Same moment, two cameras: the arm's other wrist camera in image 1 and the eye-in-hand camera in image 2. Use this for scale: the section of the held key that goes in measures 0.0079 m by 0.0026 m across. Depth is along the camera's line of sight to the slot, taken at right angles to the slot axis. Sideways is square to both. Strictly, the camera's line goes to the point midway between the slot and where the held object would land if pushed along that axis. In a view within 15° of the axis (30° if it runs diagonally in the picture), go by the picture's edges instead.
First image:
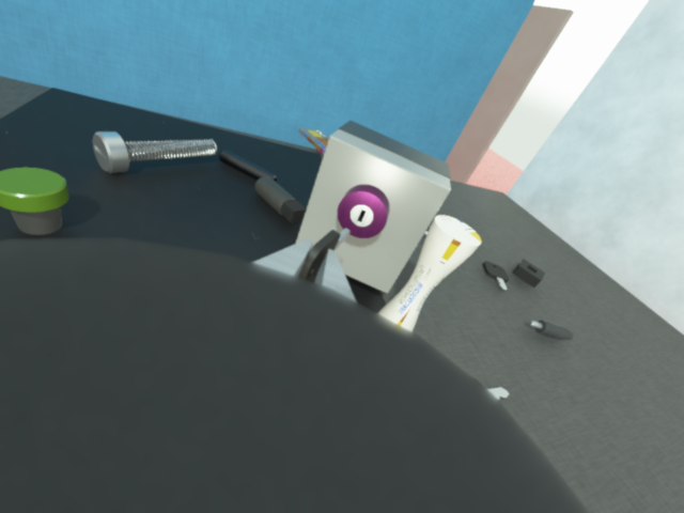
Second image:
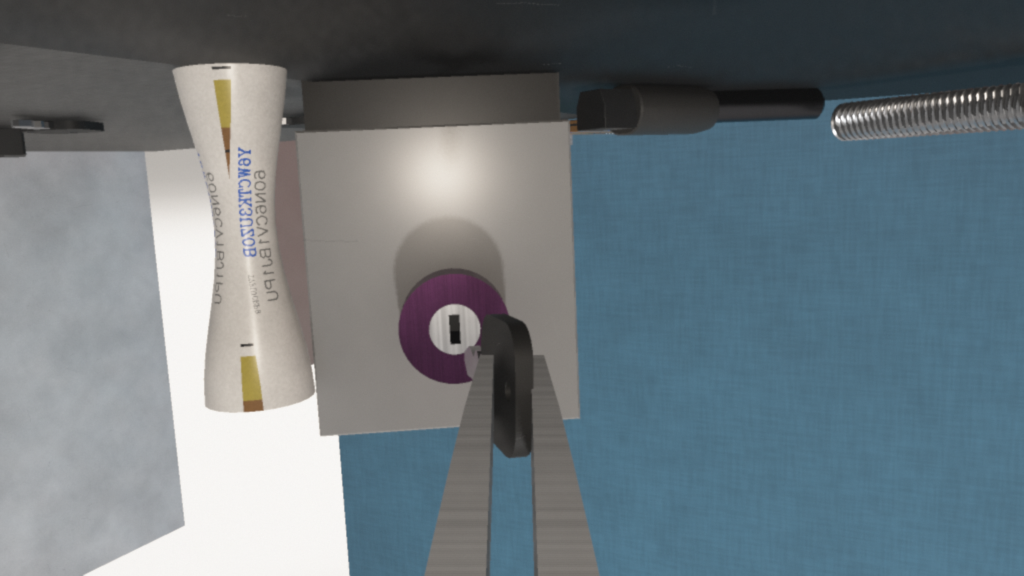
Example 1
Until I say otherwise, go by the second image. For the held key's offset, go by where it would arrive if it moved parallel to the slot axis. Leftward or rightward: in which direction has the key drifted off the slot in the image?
Rightward
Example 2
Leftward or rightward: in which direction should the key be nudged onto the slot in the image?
Leftward
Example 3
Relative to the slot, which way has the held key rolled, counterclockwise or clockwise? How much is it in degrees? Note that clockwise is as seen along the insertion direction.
clockwise, 3°
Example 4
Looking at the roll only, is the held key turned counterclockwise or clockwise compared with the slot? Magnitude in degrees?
clockwise, 3°
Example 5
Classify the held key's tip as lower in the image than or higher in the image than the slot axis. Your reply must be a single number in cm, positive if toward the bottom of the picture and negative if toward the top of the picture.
0.13
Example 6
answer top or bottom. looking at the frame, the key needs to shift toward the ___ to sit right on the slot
top
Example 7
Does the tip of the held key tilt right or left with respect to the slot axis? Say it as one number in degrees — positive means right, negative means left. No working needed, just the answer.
-11
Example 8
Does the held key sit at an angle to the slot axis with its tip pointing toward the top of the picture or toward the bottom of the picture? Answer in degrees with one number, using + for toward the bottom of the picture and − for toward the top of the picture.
3
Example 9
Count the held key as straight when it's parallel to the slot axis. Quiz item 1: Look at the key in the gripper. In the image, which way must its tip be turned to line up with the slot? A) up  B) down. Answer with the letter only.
A
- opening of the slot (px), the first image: [361, 215]
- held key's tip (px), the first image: [347, 232]
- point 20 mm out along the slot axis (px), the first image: [354, 230]
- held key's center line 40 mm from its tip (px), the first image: [308, 269]
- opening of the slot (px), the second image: [454, 329]
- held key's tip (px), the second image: [469, 356]
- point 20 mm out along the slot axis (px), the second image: [455, 344]
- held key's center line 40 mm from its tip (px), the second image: [516, 390]
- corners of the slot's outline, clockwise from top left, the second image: [448, 314], [459, 314], [460, 343], [450, 344]
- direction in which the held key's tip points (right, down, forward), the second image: [-0.27, -0.09, 0.96]
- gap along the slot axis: 2.74 cm
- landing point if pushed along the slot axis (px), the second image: [466, 333]
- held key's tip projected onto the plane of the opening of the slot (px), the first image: [357, 211]
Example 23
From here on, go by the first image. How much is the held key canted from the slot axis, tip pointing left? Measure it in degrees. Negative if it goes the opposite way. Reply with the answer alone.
-11
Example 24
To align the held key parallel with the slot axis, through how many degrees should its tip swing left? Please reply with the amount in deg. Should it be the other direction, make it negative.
11
